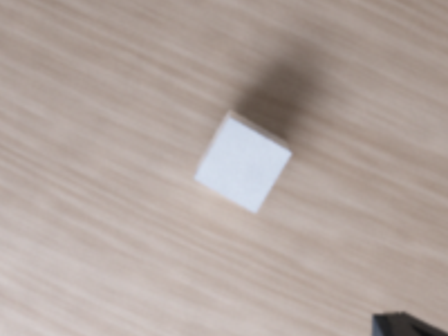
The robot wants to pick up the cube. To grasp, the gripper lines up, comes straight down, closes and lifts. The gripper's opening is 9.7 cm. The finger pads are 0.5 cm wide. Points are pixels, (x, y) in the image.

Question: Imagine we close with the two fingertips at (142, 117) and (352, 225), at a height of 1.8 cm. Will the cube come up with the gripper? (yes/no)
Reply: yes
